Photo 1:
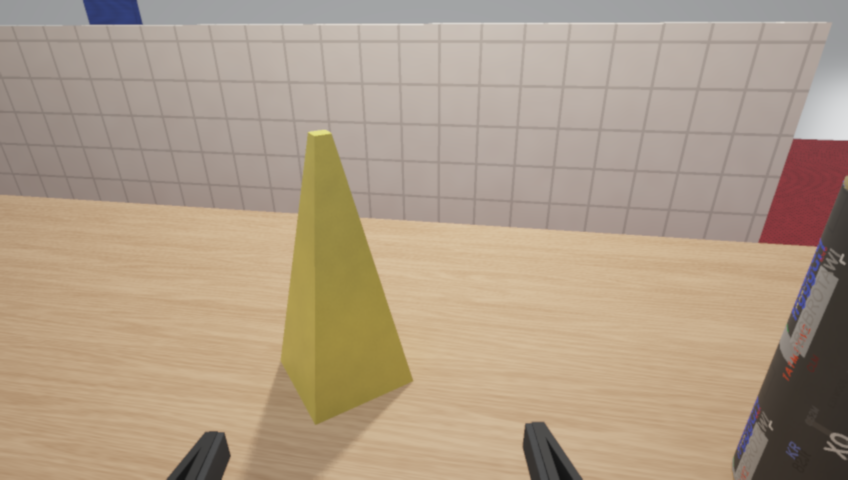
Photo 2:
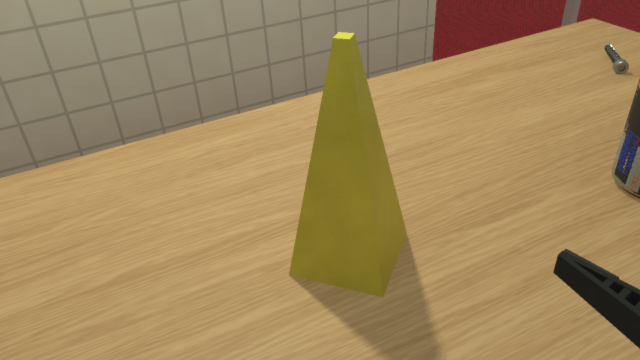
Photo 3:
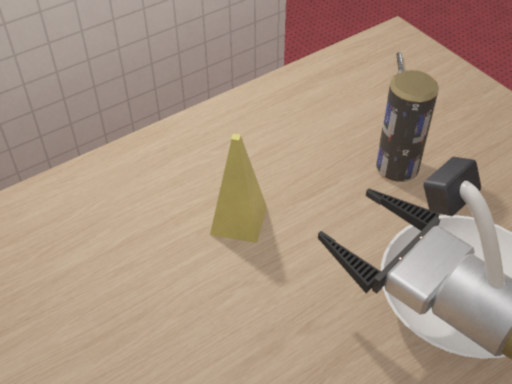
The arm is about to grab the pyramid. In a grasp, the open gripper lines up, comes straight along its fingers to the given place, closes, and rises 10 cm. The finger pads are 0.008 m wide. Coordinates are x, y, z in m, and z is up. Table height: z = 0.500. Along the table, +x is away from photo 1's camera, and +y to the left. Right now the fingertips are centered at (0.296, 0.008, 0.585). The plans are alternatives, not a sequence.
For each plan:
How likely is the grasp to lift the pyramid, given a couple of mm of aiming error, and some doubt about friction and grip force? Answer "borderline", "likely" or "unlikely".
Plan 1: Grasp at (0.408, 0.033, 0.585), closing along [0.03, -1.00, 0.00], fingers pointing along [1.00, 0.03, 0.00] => unlikely
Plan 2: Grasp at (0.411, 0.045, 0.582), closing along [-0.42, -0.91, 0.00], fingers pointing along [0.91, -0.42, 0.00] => unlikely
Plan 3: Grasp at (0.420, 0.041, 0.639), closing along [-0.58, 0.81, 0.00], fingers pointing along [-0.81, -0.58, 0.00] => unlikely
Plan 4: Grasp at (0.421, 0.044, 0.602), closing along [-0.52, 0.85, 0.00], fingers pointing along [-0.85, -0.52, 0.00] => likely
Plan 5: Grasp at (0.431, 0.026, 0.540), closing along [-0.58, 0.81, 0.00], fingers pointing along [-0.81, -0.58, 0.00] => unlikely
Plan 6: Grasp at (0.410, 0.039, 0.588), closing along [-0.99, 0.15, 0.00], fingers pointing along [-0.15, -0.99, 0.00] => borderline
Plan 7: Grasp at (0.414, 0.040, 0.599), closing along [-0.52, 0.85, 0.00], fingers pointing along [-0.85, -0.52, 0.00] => likely
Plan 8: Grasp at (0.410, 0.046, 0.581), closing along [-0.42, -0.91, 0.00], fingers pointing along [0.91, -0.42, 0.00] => unlikely
